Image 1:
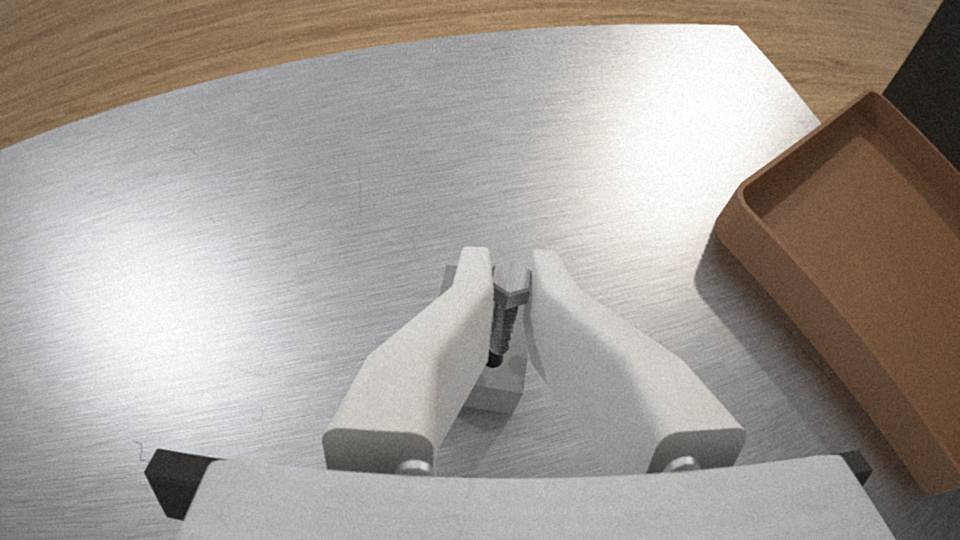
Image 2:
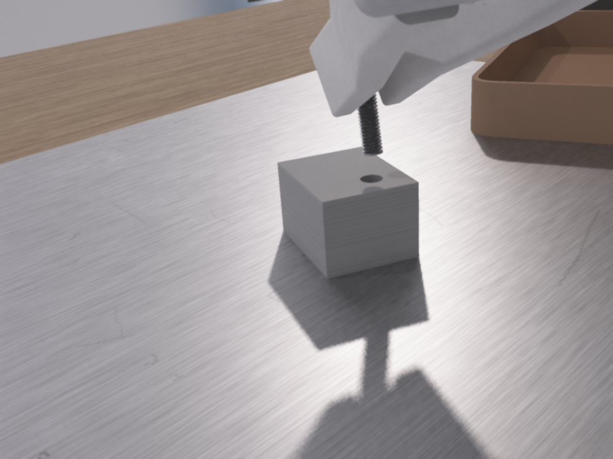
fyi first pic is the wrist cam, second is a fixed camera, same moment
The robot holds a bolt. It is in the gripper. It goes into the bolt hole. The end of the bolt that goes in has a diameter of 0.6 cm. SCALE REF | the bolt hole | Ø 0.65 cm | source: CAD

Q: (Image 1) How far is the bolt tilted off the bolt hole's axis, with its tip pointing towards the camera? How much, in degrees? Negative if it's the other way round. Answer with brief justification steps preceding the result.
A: If it were straight, the bolt would be seen about 23° from end-on
It's seen about 31° from end-on
Its top leans 31 - 23 = 8° away from the camera, so its tip points towards the camera
So: 8
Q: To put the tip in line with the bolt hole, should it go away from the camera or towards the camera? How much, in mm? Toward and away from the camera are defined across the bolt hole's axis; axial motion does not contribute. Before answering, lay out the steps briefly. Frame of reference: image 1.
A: Image 1: tip at [499, 345], bolt hole at [492, 357]
Image 2: tip at [372, 153], bolt hole at [371, 178]
Let g be the gap along the axis, d the offset away from image 1's camera, and s the offset to the right in image 1
s ≈ 1.0 mm
In image 1 it looks 3.5 mm out along the axis: 0.37 g + 0.93 d - 0.01 s = 3.5
In image 2 it looks 6.9 mm out along the axis: 0.94 g + 0.33 d + 0.12 s = 6.9
Solving: g = 6.8 mm, d = 1.1 mm
So: Towards, 1.1 mm
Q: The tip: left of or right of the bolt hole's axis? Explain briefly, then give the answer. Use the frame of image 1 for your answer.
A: Tip at [499, 345], bolt hole at [492, 357]
Gap along the axis ≈ 6.8 mm
Pushed straight in, it lands at [496, 354]
Its miss has a component of 3.6 px right
Scale that way ≈ 3.53 px/mm
Offset = 3.6 / 3.53 = 1.0 mm
So: Right
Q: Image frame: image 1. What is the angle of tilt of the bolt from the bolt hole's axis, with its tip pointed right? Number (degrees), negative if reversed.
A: 2
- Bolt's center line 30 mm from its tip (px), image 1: [511, 277]
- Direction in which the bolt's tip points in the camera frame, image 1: [-0.06, 0.63, 0.78]
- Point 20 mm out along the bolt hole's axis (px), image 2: [369, 109]
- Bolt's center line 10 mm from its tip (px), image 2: [368, 118]
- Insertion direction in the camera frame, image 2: [0.07, 0.91, 0.42]
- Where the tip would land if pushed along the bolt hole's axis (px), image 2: [373, 177]
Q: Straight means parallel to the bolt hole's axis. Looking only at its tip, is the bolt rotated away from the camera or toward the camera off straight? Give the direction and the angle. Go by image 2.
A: Toward the camera, 7°
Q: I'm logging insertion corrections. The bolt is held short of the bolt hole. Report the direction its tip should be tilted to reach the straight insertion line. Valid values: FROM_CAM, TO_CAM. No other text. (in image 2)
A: FROM_CAM
